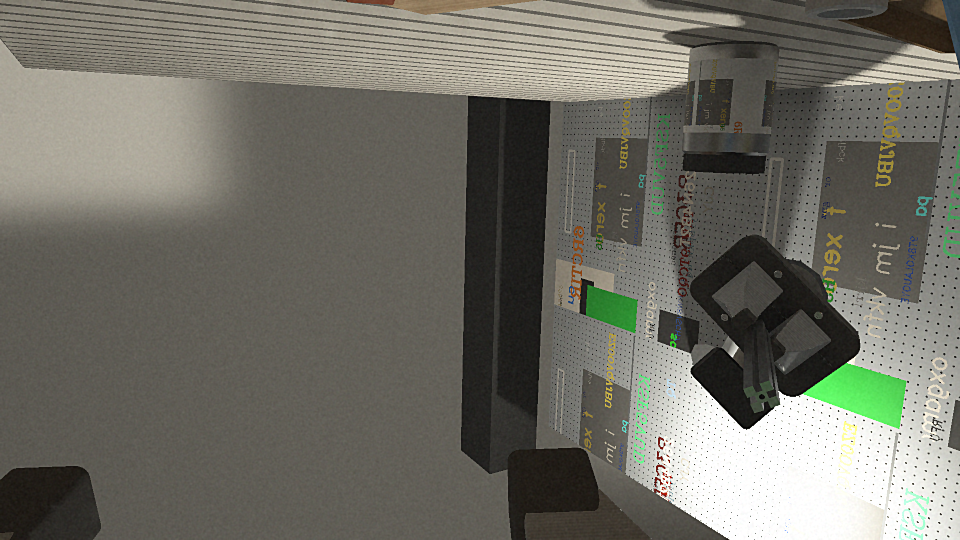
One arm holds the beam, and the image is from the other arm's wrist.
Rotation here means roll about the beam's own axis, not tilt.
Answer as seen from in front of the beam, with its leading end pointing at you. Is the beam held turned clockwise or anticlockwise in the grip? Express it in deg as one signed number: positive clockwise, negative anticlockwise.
19
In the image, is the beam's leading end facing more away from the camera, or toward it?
toward
